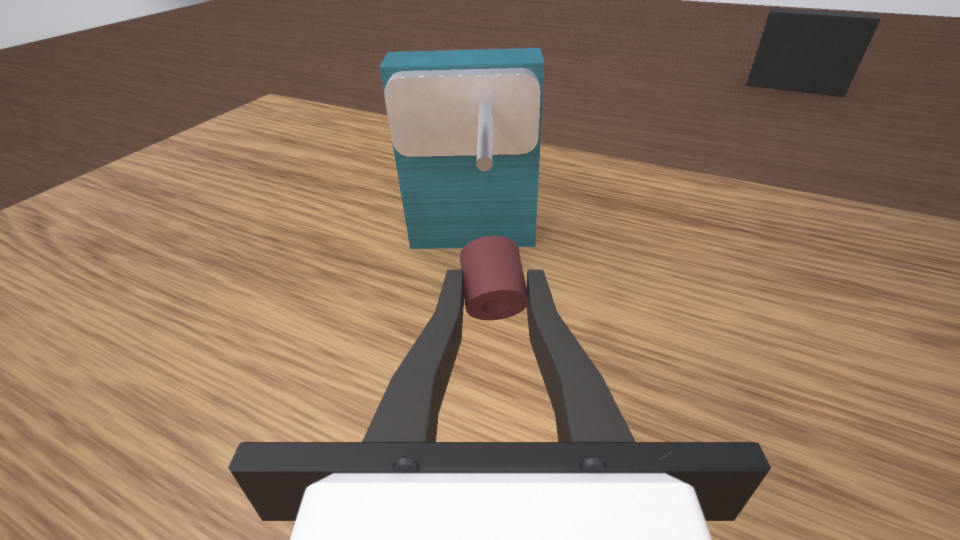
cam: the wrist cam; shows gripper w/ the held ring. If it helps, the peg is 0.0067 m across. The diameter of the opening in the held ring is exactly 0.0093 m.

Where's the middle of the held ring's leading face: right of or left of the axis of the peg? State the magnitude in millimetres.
right, 2.0 mm
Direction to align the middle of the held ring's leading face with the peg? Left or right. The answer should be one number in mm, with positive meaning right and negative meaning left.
-2.0
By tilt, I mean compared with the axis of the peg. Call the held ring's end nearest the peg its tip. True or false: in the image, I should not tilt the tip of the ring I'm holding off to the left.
True
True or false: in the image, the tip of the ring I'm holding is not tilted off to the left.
False
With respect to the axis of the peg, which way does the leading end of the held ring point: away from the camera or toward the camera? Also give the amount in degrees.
toward, 18°
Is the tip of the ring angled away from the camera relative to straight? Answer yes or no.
no
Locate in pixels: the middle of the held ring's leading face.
(489, 253)
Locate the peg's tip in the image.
(484, 163)
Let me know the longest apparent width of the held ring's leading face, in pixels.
59 px
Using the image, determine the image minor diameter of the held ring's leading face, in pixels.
33 px
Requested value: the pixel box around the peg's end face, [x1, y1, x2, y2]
[476, 156, 492, 171]
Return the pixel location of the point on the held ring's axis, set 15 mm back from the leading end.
(495, 294)
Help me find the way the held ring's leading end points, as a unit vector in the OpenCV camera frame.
[-0.13, -0.85, 0.52]
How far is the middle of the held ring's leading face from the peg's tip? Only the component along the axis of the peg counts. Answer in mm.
60.2 mm
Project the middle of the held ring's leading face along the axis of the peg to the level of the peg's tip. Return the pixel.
(489, 163)
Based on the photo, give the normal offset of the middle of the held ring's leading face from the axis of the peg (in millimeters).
2.0 mm
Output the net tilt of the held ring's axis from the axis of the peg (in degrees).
20°
